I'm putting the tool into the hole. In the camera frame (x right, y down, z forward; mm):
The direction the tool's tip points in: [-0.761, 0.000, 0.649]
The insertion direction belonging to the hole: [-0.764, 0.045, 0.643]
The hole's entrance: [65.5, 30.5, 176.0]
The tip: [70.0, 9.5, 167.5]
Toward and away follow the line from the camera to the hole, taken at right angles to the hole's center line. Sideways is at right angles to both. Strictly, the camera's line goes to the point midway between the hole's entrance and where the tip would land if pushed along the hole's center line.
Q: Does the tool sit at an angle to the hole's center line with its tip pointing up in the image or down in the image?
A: Up
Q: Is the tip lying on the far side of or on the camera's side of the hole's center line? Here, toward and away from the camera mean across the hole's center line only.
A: Camera's side
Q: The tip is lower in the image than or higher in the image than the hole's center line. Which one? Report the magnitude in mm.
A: 20.0 mm higher
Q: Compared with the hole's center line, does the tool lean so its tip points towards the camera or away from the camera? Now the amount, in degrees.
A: 0°
